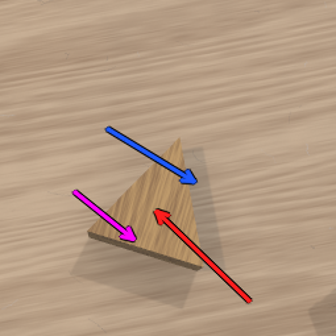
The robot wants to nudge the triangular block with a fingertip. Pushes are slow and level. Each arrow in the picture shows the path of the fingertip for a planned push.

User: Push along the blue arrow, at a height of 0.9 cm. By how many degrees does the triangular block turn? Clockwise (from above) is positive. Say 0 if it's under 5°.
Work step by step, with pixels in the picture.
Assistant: The push goes from (108, 129) to (193, 181).
In the picture, it goes mostly right.
The center of mass is at (155, 215).
The push's line passes above the center of mass.
Pushing right, above the center of mass, turns it clockwise.
Answer: 40
